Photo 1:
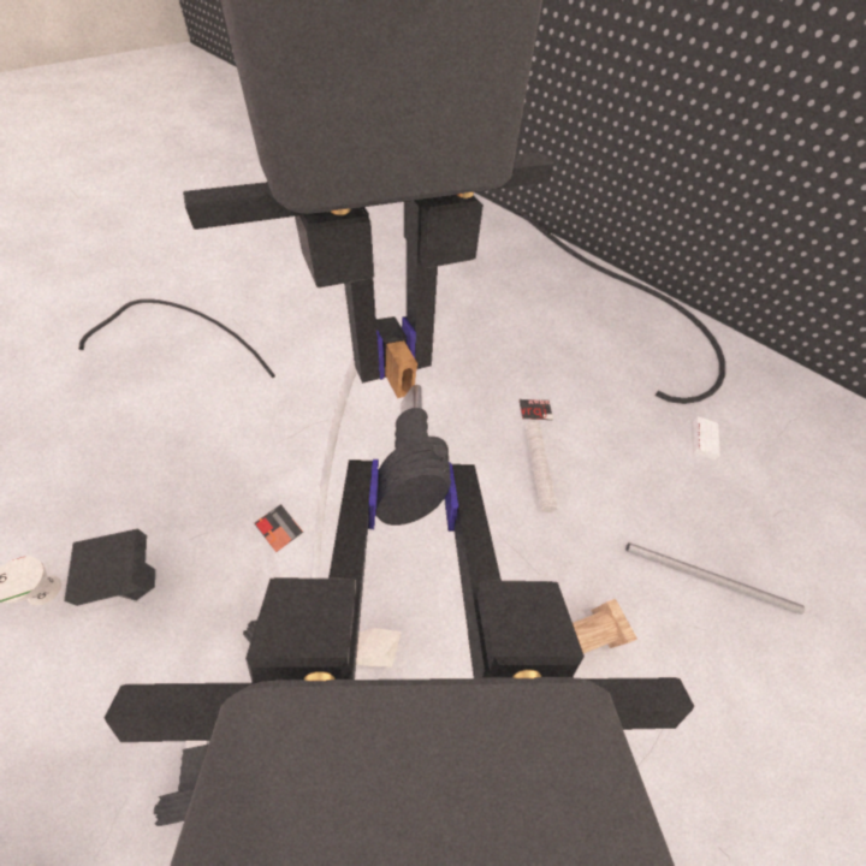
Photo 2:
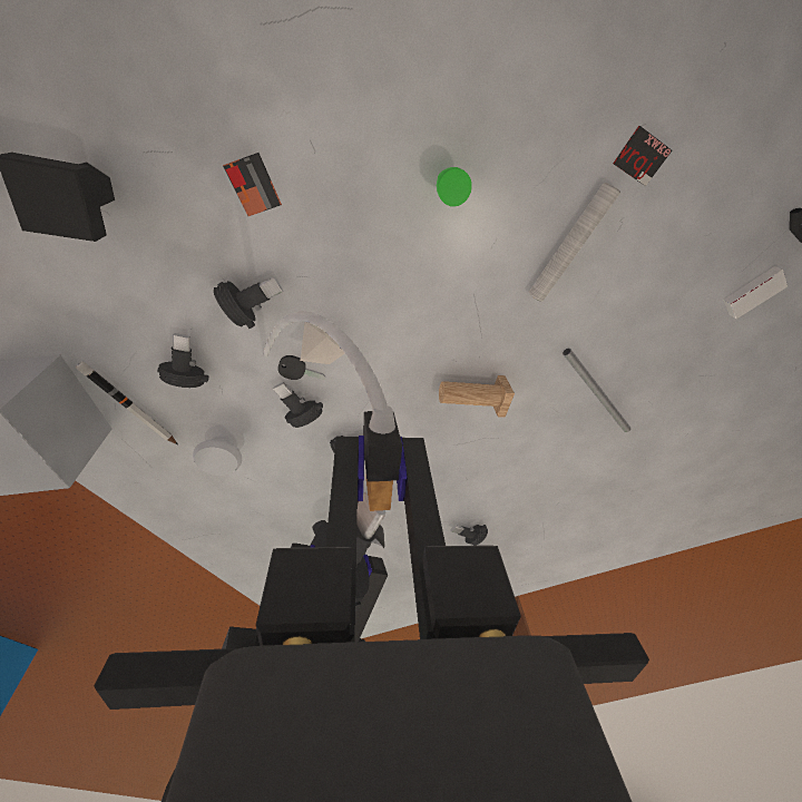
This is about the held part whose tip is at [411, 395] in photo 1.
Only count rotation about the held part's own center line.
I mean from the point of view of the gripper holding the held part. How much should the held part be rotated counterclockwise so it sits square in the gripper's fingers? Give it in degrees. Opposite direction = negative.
23

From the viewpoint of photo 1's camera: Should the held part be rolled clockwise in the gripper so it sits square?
no

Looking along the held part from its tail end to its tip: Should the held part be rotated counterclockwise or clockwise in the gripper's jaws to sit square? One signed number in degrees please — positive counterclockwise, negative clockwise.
23

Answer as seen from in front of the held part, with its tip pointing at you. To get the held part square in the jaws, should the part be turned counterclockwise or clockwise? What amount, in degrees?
clockwise, 23 degrees
